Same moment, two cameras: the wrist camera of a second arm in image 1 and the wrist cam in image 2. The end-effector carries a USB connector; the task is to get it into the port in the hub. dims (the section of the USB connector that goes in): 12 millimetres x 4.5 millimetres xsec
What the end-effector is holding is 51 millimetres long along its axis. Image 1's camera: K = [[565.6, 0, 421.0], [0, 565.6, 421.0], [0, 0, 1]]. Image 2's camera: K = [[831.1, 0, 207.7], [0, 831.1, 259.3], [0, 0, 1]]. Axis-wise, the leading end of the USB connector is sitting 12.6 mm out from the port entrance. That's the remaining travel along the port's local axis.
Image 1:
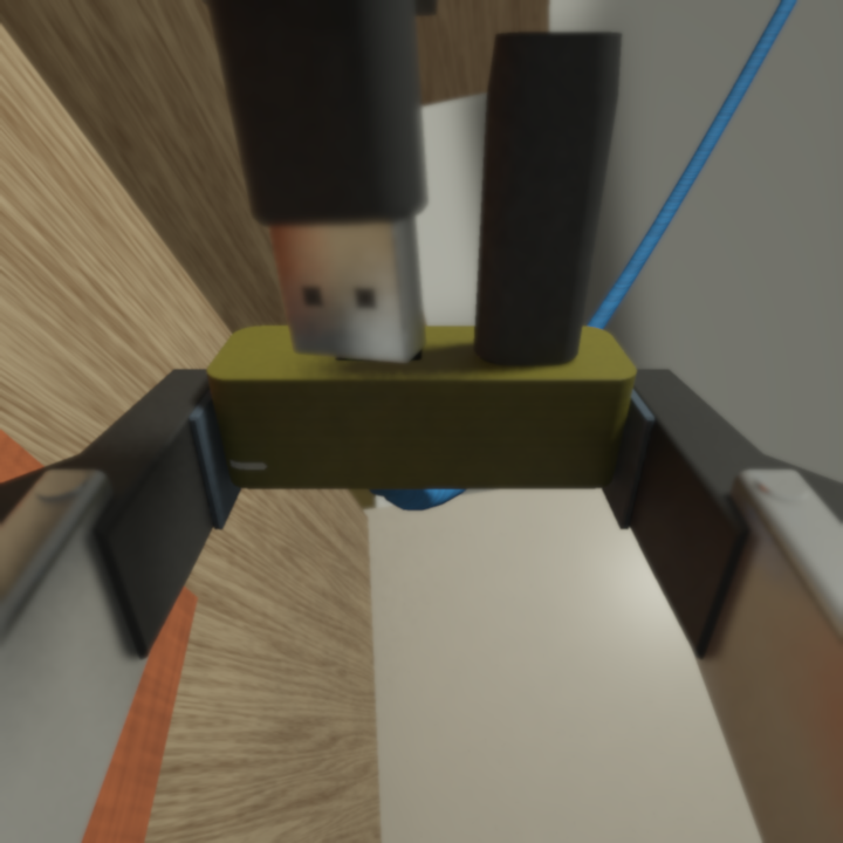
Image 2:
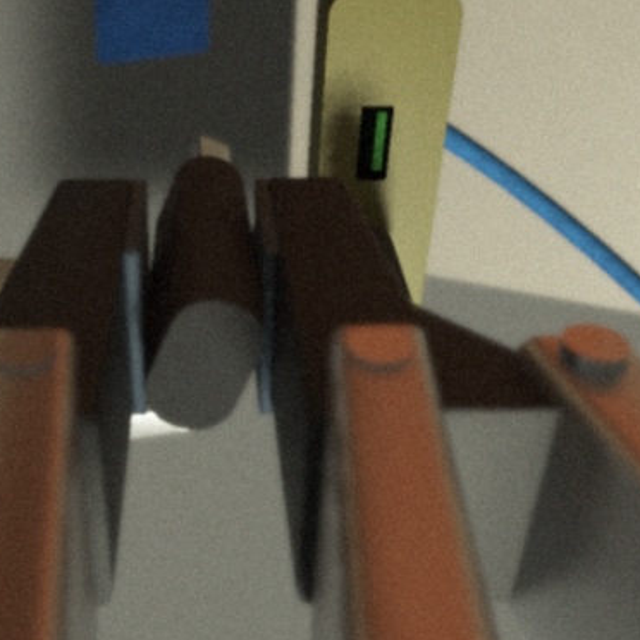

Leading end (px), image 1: (359, 349)
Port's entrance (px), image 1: (379, 353)
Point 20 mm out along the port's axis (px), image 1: (373, 210)
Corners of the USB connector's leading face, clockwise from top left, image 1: (292, 353), (317, 337), (426, 345), (408, 363)
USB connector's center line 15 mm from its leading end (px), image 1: (335, 178)
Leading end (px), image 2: (198, 177)
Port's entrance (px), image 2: (374, 143)
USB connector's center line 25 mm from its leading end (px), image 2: (200, 249)
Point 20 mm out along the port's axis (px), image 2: (395, 199)
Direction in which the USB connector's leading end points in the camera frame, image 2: [-0.02, -0.43, 0.90]
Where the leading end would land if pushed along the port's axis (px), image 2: (201, 144)
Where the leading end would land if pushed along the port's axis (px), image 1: (366, 459)
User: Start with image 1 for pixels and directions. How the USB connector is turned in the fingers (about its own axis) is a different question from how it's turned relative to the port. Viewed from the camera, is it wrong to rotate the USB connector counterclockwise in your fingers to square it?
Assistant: No
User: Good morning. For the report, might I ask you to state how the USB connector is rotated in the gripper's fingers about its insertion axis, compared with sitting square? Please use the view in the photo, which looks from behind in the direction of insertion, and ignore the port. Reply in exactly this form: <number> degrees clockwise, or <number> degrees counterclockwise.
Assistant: 22.1 degrees clockwise
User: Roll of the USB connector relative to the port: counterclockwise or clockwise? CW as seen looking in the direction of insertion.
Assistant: Clockwise
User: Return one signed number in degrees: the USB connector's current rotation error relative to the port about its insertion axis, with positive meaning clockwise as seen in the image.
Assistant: 22.0
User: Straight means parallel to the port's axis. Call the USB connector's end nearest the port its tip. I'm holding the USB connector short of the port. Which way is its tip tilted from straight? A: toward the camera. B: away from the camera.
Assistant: A
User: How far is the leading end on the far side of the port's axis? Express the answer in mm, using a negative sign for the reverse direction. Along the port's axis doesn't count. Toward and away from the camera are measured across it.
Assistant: -26.9
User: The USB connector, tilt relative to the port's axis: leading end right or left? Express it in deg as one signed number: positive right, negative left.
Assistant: +4.3
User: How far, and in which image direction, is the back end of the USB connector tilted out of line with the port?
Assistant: 4.3° to the left
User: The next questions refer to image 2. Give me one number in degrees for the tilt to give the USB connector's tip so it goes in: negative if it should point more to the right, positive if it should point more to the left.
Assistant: -3.7°
